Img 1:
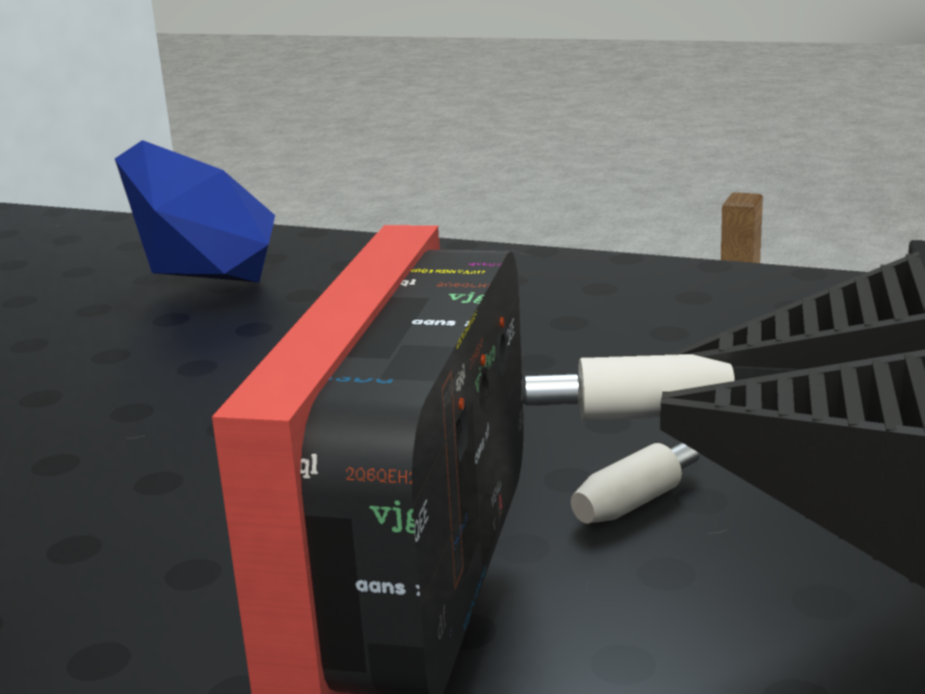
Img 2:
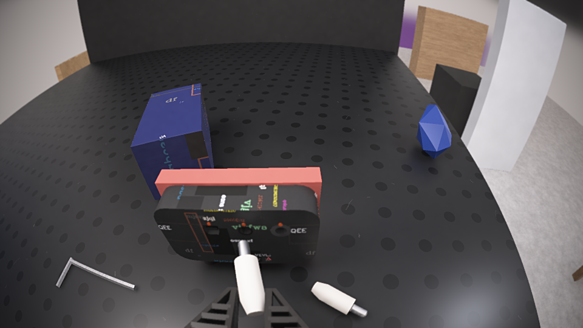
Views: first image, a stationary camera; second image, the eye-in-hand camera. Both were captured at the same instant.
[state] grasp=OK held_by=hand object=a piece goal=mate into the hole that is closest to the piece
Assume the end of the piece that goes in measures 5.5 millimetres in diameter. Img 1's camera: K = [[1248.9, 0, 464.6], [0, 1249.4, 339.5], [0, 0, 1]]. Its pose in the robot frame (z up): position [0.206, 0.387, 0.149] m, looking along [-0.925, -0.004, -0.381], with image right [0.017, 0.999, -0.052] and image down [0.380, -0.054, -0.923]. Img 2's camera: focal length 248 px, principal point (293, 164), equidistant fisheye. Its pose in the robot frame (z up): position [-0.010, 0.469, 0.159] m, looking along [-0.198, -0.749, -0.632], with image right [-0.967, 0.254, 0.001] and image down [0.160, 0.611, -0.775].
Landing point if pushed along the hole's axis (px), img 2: (244, 230)
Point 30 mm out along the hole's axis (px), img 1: (647, 395)
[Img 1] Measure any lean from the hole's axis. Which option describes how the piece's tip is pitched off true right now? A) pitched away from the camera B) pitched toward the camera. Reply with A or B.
B
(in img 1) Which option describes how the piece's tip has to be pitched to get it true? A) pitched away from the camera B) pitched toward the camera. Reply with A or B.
A
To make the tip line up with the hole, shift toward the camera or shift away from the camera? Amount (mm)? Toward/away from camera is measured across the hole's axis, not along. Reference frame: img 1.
Away, 0.5 mm
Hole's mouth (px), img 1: (483, 388)
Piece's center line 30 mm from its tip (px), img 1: (684, 385)
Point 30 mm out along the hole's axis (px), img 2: (239, 282)
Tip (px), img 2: (243, 242)
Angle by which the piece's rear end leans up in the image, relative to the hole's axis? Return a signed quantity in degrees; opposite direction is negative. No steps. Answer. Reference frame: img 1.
4
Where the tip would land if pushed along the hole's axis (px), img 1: (483, 389)
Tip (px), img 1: (521, 391)
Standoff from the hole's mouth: 7.2 mm
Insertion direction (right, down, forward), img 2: [-0.03, -0.63, 0.77]
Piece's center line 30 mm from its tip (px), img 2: (252, 296)
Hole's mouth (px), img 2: (245, 230)
